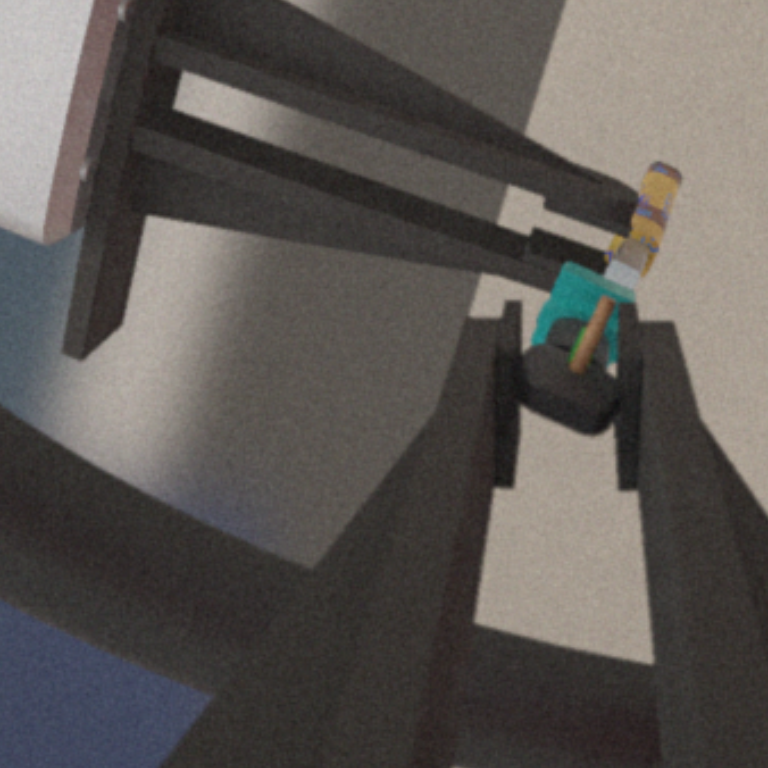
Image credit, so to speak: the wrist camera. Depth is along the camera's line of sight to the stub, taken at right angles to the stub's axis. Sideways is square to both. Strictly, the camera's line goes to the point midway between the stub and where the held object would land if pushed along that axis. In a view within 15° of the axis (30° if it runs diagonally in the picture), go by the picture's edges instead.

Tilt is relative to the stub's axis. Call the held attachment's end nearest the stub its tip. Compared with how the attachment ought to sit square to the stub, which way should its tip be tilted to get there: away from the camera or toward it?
Toward it
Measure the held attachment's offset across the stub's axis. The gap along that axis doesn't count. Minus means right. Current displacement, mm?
3.2 mm
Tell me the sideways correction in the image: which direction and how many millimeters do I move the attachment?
Right, 3.2 mm
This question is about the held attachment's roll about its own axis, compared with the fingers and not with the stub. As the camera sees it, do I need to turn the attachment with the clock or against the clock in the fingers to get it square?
against
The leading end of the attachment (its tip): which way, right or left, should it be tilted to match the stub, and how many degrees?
Right, 2.5°
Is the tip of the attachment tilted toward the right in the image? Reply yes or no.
no
